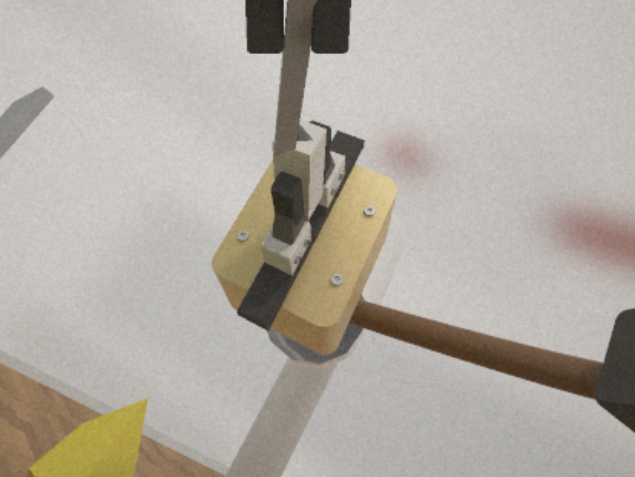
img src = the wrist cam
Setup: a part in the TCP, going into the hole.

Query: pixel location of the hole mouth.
(299, 134)

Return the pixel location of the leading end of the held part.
(281, 147)

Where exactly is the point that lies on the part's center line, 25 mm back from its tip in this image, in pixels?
(287, 92)

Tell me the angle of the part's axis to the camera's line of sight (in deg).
37

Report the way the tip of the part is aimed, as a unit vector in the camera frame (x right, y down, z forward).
[-0.04, 0.59, 0.81]

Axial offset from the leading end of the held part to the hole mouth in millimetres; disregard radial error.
9 mm

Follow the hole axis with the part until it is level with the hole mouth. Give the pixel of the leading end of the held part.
(282, 165)

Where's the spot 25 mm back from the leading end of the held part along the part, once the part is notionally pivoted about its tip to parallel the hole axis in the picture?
(278, 88)

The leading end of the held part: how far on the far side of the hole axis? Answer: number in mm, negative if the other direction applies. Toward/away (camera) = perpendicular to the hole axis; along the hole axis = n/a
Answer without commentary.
-13

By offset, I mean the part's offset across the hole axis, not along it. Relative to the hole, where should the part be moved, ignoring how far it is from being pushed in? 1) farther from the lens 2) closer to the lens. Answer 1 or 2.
1

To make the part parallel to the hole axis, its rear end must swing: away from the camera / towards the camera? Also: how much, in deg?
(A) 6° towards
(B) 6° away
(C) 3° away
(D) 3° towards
C

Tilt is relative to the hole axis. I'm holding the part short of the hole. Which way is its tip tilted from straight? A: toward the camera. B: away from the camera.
B

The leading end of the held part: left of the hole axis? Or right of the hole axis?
left

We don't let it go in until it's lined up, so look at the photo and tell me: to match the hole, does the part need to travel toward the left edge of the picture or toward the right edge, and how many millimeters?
Toward the right edge, 6 mm

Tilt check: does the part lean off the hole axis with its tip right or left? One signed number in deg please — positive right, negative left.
-5

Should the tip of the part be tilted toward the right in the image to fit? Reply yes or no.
yes

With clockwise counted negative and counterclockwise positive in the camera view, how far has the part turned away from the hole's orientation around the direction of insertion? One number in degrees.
+26°
